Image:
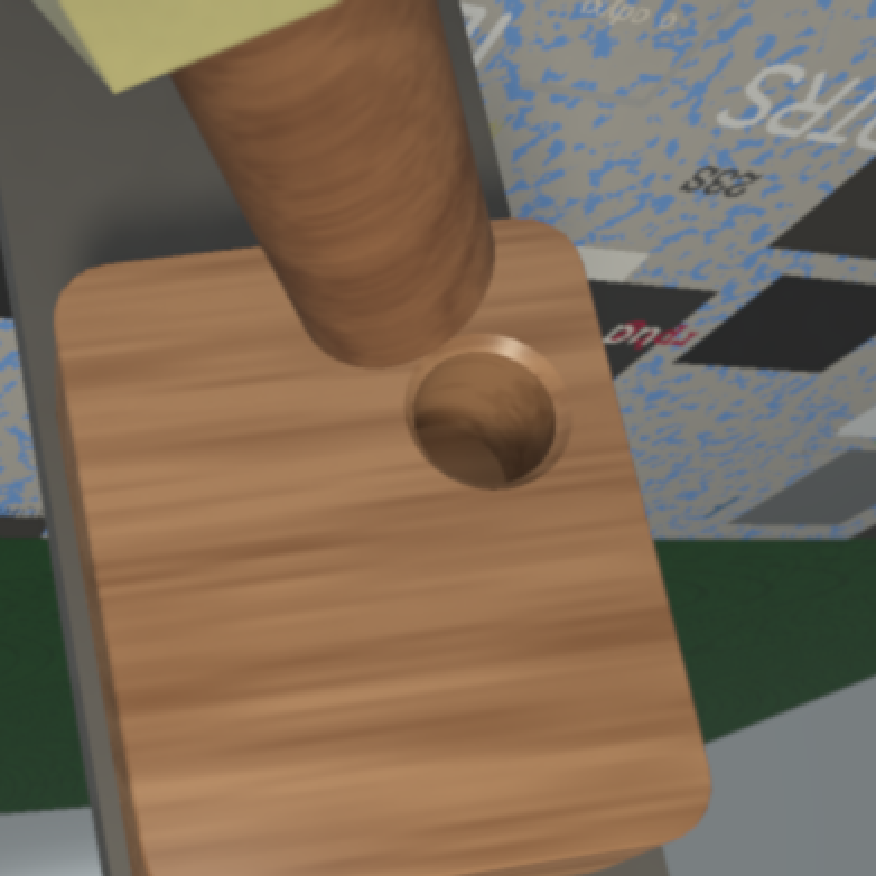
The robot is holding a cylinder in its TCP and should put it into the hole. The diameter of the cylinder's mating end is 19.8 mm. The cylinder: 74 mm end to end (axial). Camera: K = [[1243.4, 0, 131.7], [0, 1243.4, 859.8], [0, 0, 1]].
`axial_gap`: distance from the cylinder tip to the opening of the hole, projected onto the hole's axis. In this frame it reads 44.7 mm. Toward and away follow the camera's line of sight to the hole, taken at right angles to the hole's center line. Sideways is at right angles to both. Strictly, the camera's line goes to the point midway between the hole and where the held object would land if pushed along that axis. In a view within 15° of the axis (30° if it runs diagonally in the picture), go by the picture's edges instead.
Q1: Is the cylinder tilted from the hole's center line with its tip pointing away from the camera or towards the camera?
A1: Away
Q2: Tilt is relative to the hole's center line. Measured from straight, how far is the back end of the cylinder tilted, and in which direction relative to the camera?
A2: 15°, toward the camera
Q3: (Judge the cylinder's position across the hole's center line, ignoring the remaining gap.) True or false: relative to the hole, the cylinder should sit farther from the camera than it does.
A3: True
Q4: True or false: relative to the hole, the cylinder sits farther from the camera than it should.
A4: False
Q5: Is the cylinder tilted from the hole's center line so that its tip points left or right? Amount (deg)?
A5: Right, 22°
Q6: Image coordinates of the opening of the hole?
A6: (488, 411)
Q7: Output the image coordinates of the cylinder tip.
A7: (397, 284)
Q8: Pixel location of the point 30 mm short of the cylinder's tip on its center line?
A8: (317, 75)
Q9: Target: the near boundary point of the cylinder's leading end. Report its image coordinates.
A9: (367, 358)
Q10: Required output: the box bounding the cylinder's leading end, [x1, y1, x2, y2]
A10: [320, 209, 478, 359]
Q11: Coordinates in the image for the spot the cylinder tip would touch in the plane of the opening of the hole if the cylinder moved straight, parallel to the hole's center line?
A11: (312, 492)
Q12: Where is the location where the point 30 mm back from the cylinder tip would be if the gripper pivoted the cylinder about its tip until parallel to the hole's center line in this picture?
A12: (497, 38)
